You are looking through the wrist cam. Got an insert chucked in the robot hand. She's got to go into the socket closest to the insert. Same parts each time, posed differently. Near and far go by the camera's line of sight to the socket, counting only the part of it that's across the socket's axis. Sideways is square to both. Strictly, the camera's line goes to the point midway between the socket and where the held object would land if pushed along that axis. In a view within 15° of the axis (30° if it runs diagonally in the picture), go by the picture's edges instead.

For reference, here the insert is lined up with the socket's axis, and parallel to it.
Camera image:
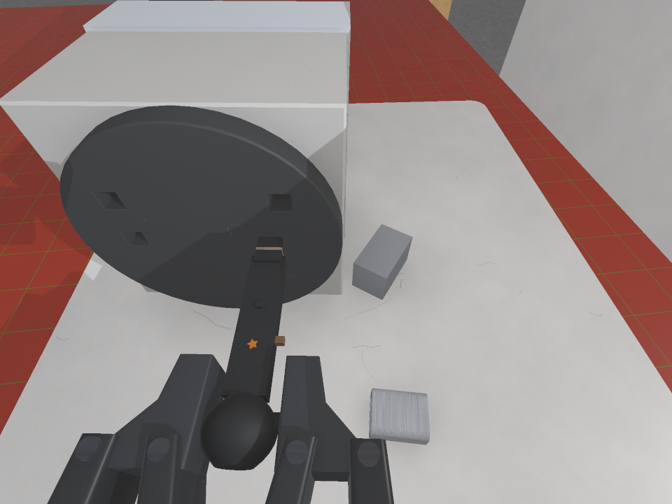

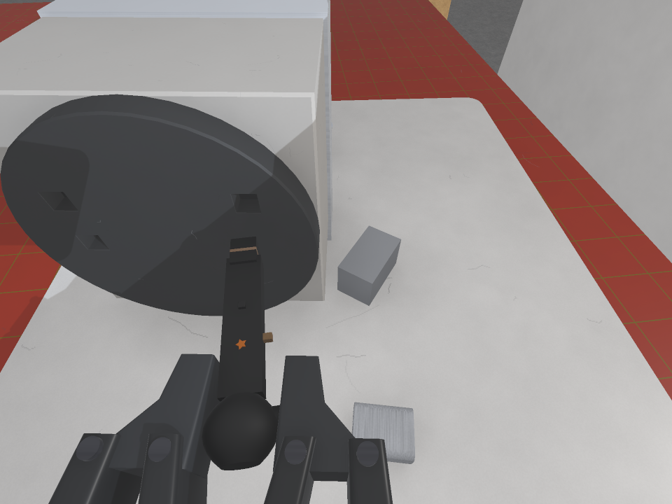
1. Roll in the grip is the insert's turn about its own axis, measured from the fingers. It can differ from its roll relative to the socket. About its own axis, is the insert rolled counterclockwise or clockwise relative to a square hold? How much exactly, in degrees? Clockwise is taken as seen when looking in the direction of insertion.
0 degrees
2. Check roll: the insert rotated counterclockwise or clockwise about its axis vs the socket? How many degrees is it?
0 degrees
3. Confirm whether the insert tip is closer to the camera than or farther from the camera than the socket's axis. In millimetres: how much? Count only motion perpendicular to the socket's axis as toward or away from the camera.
Farther, 8 mm
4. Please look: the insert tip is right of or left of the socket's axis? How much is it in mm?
Right, 3 mm
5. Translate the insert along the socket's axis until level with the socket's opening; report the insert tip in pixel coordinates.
[251, 220]

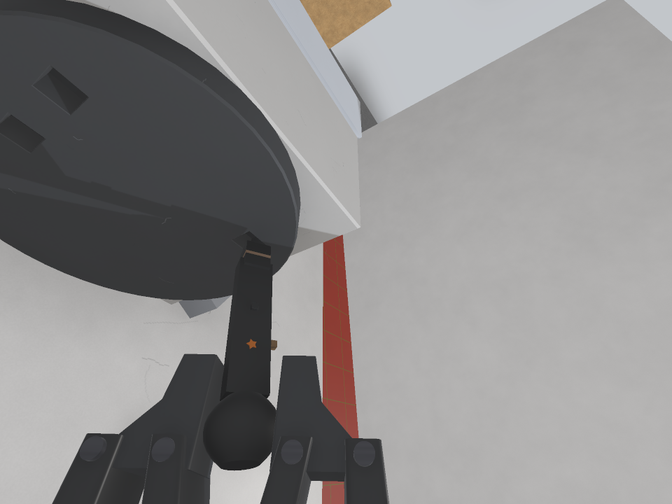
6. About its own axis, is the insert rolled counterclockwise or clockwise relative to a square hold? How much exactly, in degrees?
Clockwise, 27 degrees
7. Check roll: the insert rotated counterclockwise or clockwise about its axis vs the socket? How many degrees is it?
Counterclockwise, 30 degrees
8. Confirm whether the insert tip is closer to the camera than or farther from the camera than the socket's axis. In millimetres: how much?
Closer, 4 mm
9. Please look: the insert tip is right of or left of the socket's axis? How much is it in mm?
Right, 3 mm
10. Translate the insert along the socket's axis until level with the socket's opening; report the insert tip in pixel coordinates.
[258, 237]

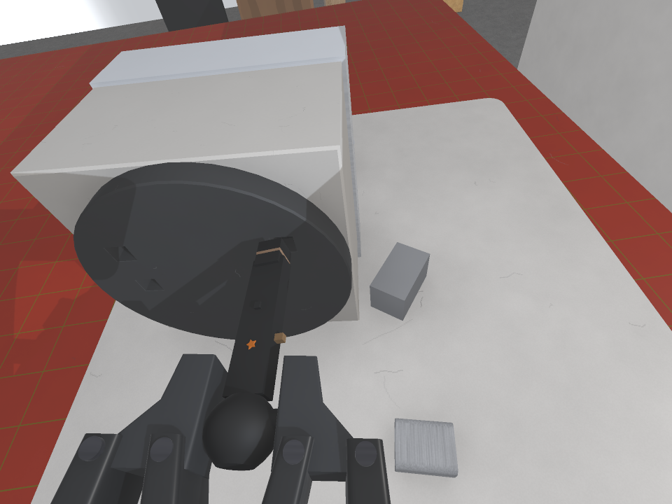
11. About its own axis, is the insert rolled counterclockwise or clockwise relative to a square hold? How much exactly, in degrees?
Counterclockwise, 18 degrees
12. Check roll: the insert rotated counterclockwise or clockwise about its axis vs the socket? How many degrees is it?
Counterclockwise, 11 degrees
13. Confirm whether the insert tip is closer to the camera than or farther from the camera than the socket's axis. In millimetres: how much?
Closer, 8 mm
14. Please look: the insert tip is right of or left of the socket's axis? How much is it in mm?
Left, 3 mm
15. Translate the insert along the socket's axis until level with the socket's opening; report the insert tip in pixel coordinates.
[278, 231]

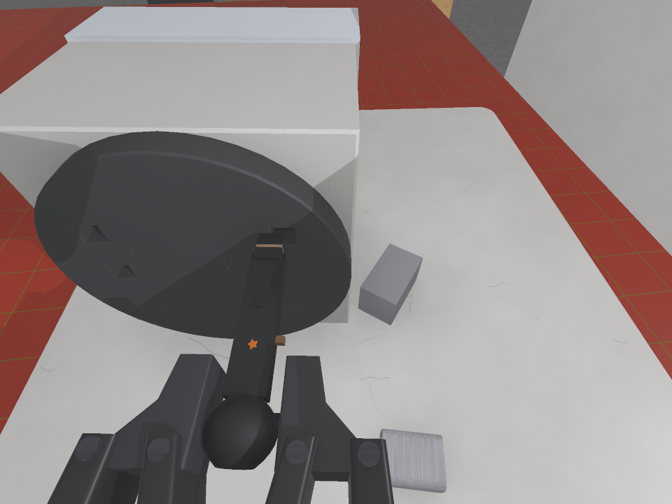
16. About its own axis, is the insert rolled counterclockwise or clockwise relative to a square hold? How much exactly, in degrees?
0 degrees
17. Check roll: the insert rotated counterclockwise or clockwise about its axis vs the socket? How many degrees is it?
0 degrees
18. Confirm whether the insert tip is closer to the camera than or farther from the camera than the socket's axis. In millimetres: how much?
Farther, 2 mm
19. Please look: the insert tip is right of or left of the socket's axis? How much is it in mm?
Left, 3 mm
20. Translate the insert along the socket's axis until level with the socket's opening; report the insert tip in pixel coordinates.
[273, 238]

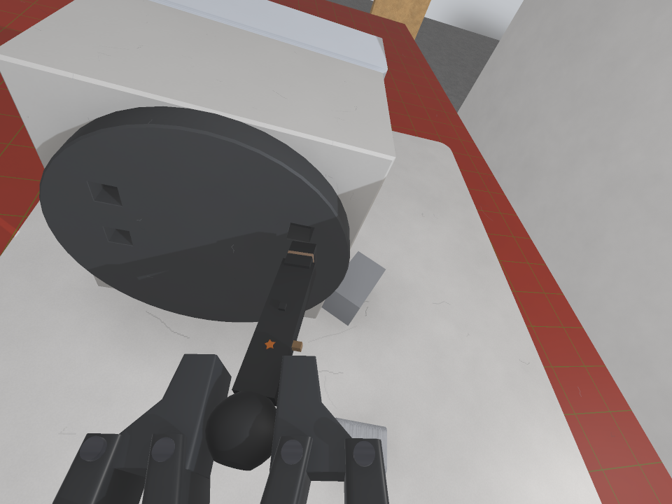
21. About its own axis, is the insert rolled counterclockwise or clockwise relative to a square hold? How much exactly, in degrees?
0 degrees
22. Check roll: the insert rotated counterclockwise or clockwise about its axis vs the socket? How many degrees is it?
Counterclockwise, 16 degrees
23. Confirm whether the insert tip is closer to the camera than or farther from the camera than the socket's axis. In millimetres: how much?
Closer, 2 mm
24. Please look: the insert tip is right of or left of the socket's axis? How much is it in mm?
Right, 3 mm
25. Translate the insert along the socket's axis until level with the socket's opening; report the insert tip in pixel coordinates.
[307, 229]

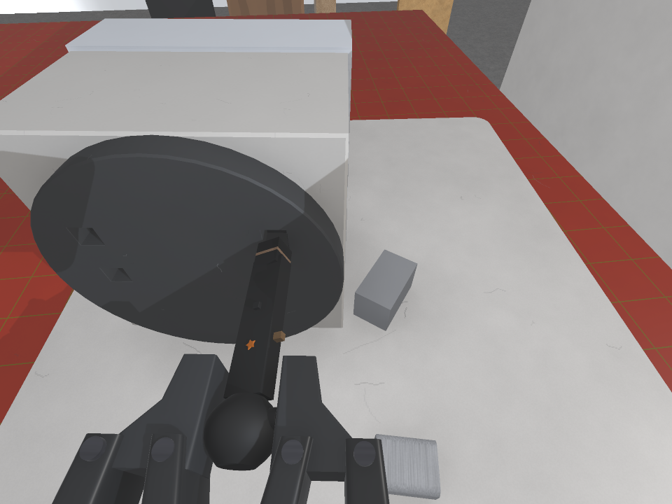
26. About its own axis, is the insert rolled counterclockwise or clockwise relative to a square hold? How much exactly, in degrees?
Counterclockwise, 25 degrees
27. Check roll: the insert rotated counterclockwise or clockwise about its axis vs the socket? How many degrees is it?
Counterclockwise, 25 degrees
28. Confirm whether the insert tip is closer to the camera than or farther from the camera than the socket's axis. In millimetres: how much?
Farther, 2 mm
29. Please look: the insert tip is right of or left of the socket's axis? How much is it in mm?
Right, 1 mm
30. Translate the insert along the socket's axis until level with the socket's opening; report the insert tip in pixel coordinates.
[276, 243]

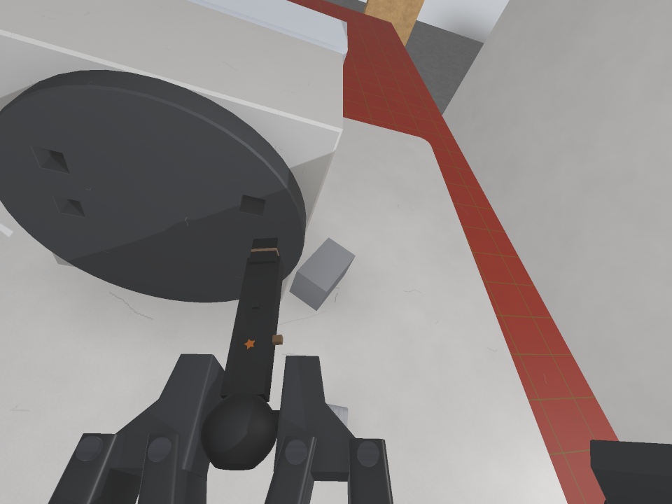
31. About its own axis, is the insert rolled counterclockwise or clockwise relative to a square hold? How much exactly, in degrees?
Counterclockwise, 4 degrees
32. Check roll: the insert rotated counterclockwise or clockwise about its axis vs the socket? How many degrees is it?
Counterclockwise, 21 degrees
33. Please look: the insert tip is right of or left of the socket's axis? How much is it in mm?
Right, 9 mm
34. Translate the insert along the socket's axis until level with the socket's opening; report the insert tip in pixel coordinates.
[274, 210]
